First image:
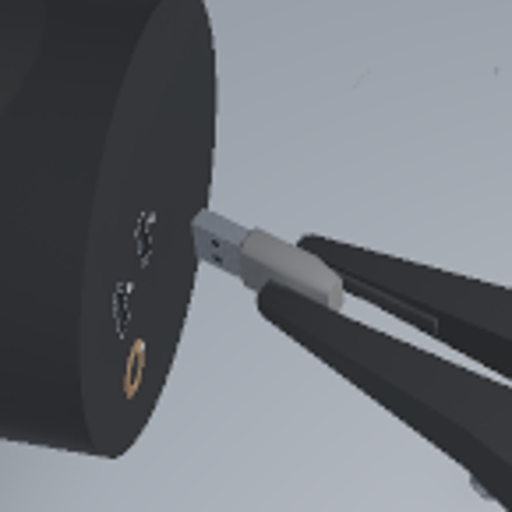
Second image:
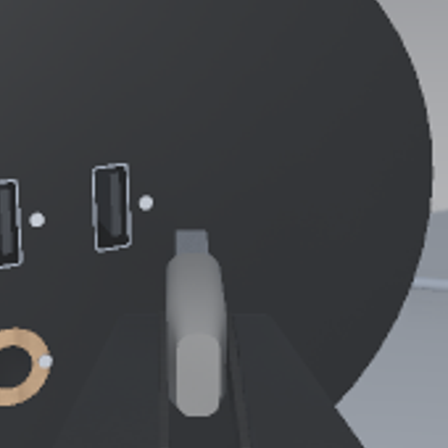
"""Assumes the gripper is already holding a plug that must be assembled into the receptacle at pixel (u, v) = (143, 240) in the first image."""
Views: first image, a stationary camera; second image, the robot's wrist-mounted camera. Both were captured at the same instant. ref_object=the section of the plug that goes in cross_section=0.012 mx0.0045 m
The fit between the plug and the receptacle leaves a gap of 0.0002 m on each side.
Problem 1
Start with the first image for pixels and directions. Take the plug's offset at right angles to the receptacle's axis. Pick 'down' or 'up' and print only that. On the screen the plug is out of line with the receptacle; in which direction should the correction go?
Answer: down
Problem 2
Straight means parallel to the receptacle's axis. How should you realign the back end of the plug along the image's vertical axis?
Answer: Tilt it up
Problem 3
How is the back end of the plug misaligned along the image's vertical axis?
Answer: Tilted down
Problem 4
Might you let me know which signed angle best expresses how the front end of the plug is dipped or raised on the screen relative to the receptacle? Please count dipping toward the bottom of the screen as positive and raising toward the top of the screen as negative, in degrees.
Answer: -15.6°
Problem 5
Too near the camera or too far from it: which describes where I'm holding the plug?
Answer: Too far from it.
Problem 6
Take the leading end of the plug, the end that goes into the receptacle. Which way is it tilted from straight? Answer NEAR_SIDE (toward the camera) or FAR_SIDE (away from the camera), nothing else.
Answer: FAR_SIDE
